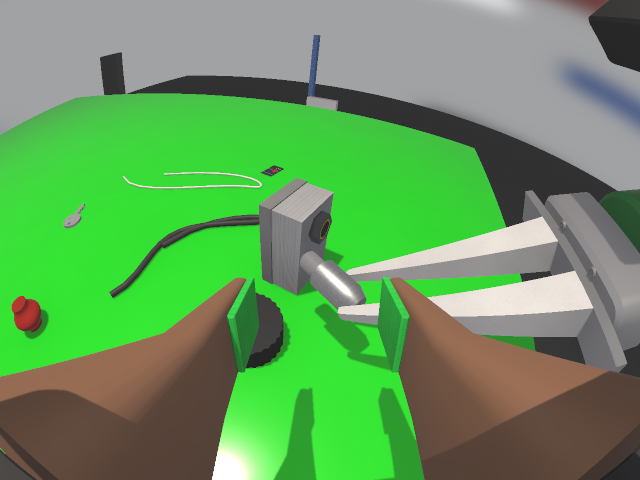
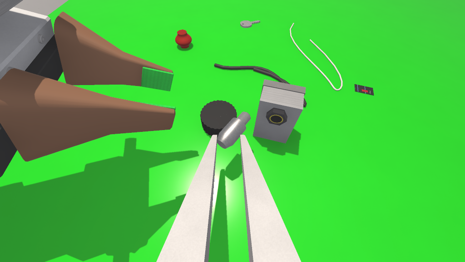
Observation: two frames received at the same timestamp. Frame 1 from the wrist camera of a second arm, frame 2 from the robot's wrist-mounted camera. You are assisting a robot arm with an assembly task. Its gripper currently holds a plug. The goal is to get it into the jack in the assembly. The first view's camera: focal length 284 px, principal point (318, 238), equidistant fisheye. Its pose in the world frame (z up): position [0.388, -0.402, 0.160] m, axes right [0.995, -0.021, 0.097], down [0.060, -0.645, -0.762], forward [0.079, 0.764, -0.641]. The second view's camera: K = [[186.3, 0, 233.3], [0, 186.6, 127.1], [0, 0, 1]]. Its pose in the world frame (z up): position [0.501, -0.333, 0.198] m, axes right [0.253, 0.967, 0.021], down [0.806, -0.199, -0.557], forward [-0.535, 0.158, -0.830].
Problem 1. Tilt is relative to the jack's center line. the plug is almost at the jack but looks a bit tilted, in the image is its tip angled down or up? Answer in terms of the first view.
its tip is angled up.
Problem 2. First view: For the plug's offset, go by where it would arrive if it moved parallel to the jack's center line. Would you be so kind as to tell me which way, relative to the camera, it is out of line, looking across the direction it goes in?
Toward the camera
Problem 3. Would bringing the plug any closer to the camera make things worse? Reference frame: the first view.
Yes
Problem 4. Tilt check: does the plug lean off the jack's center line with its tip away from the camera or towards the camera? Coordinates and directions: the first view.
away
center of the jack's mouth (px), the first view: (324, 229)
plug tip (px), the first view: (305, 257)
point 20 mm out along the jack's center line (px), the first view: (353, 241)
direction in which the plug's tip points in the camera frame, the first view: [-0.64, -0.55, 0.53]
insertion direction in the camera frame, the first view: [-0.88, -0.37, 0.31]
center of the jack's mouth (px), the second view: (276, 119)
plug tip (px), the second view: (247, 114)
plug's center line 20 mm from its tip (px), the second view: (235, 128)
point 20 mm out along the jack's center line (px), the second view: (273, 135)
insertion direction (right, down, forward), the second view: [0.26, -0.80, 0.54]
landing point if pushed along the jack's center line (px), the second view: (247, 112)
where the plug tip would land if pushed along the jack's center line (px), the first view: (301, 255)
